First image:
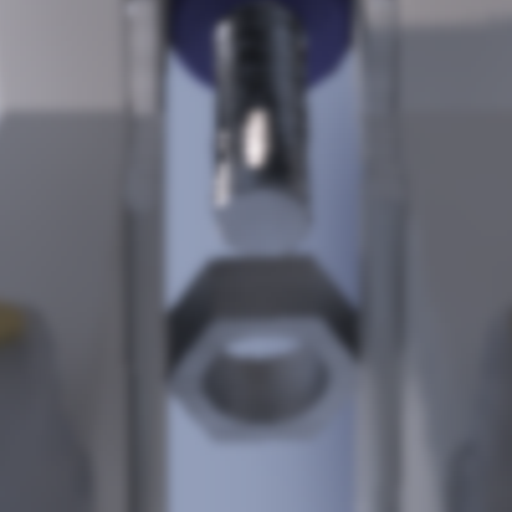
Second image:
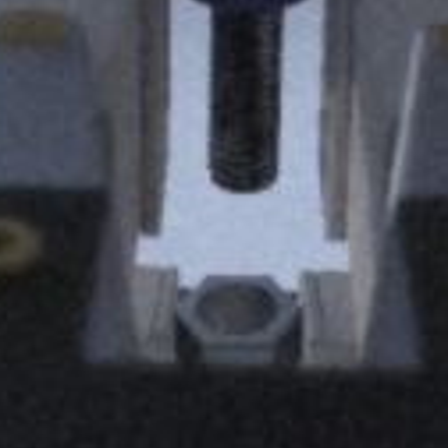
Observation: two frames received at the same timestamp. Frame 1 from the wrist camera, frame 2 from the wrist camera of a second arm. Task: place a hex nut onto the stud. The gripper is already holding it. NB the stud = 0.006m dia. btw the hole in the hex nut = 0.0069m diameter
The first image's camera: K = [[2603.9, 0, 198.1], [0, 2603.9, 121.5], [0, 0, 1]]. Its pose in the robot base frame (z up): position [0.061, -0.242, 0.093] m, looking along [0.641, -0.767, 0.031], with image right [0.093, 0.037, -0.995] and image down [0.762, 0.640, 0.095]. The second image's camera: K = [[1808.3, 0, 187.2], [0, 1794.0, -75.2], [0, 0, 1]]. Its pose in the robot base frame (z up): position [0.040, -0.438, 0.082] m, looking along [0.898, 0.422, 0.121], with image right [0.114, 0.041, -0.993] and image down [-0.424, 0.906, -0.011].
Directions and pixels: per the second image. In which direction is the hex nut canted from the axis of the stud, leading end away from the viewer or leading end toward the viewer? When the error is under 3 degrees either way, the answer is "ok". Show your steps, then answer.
Leading end at (237, 308)
10 mm back along its center line: (241, 401)
If it were straight, that would be at (234, 403)
The difference has a component of 1.7 px away from the viewer
At about 7.76 px/mm, that's 1.7 / 7.76 = 0.2 mm
Its rear end leans asin(0.2 / 10) = 1° that way, so its leading end points toward the viewer
Final answer: ok

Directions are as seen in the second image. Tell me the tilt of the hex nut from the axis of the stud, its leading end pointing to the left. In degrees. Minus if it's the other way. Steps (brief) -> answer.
Leading end at (237, 308)
10 mm back along its center line: (241, 401)
If it were straight, that would be at (234, 403)
The difference has a component of 6.7 px to the right
At about 11.73 px/mm, that's 6.7 / 11.73 = 0.6 mm
Its rear end leans asin(0.6 / 10) = 3° that way, so its leading end points to the left
Final answer: 3

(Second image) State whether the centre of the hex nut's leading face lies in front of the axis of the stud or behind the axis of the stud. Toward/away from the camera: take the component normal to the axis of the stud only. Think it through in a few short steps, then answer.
The second image: leading end at (237, 308), stud at (242, 176)
The first image: leading end at (259, 314), stud at (262, 224)
Let g be the gap along the axis, d the offset away from the second image's camera, and s the offset to the right in the second image
s ≈ -0.2 mm
In the second image it looks 11.0 mm out along the axis: 0.84 g - 0.55 d = 11.0
In the first image it looks 5.0 mm out along the axis: 0.67 g + 0.74 d = 5.0
Solving: g = 11.0 mm, d = -3.2 mm
Final answer: In front
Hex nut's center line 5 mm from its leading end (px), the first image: (265, 380)
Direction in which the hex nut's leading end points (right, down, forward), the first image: [-0.04, -0.66, 0.75]
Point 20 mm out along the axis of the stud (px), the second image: (237, 369)
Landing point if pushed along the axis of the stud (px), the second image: (239, 198)
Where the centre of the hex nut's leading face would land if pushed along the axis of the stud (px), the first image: (258, 182)

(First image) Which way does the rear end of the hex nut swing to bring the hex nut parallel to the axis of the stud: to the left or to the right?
Left
